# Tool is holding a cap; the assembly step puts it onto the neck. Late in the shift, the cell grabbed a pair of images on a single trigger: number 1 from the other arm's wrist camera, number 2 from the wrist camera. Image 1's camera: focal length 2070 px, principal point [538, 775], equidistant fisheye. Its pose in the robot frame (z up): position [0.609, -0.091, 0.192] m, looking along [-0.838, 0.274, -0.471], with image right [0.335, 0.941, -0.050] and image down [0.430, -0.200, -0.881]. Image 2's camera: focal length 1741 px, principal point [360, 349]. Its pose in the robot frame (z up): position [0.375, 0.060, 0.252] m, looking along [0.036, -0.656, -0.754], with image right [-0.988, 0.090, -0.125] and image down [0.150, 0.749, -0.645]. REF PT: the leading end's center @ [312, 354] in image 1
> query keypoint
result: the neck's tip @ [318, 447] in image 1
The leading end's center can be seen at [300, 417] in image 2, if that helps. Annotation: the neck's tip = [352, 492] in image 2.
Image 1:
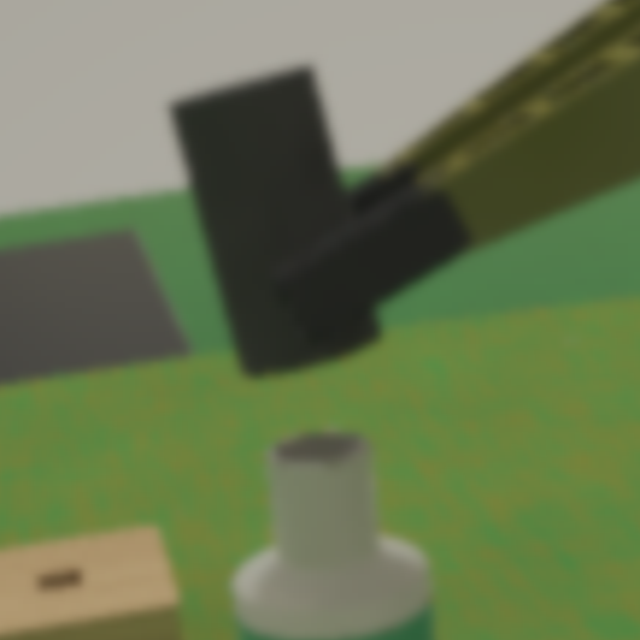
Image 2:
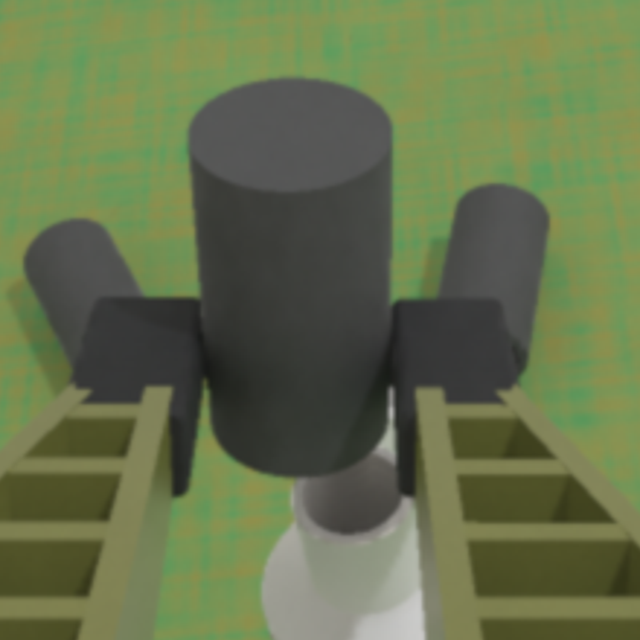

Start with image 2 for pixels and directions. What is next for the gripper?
Tilt the cap's upper end 9° left and 8° to the near side, pivoting on its leading end. Shift the cap 3.3 mm right and 0.8 mm to the near side. Then slide it straight on.

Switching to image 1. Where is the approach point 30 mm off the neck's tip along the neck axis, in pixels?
[295, 195]

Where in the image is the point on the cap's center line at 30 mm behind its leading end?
[243, 98]

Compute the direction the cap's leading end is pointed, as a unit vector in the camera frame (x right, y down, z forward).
[0.23, 0.89, 0.39]

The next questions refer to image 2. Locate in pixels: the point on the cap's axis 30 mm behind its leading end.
[290, 149]

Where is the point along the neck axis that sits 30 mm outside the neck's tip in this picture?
[307, 287]

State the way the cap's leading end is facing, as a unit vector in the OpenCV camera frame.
[0.00, 0.76, 0.65]

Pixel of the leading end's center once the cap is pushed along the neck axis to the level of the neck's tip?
[318, 493]

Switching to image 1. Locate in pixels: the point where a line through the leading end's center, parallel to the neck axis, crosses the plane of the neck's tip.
[321, 456]

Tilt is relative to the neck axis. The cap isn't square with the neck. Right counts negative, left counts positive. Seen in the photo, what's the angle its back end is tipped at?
10°

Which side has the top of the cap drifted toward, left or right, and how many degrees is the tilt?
Left, 10°

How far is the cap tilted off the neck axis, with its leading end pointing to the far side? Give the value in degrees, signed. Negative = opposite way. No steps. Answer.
-6

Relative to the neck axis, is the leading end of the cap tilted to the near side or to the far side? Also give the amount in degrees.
Near side, 6°
